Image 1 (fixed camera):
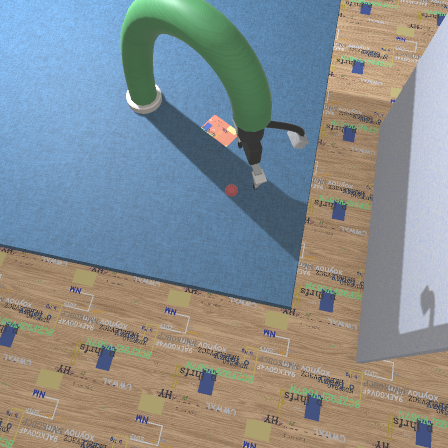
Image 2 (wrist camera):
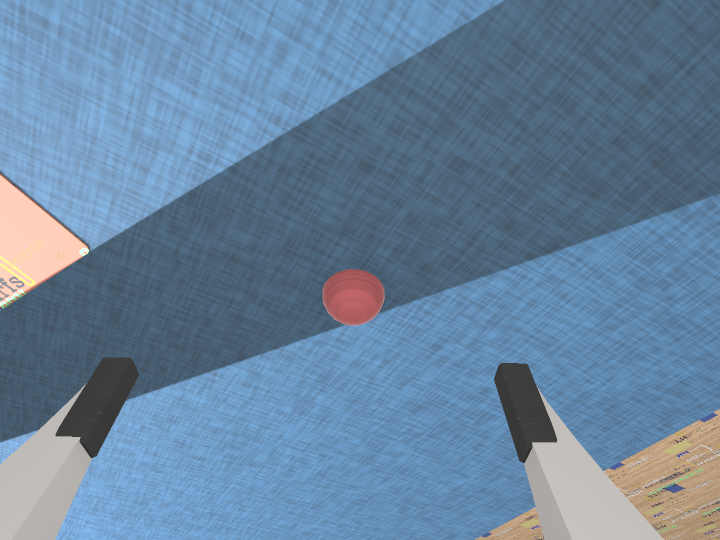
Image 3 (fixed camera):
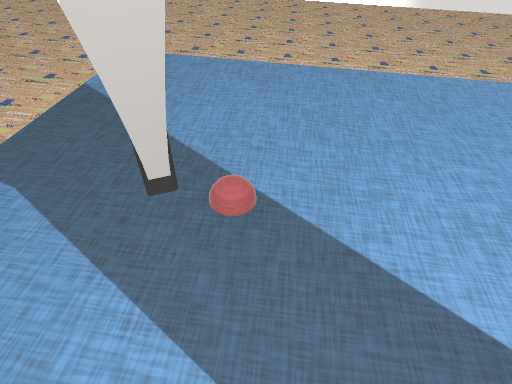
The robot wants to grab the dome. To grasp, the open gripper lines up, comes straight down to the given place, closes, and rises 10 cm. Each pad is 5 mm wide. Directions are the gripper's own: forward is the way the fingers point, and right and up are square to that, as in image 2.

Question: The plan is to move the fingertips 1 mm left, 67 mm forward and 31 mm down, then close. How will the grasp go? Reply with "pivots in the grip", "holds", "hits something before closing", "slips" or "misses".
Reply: slips

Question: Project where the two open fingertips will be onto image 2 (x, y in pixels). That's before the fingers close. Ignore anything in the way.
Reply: (218, 292) and (439, 296)

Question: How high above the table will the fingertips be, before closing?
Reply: 11 mm
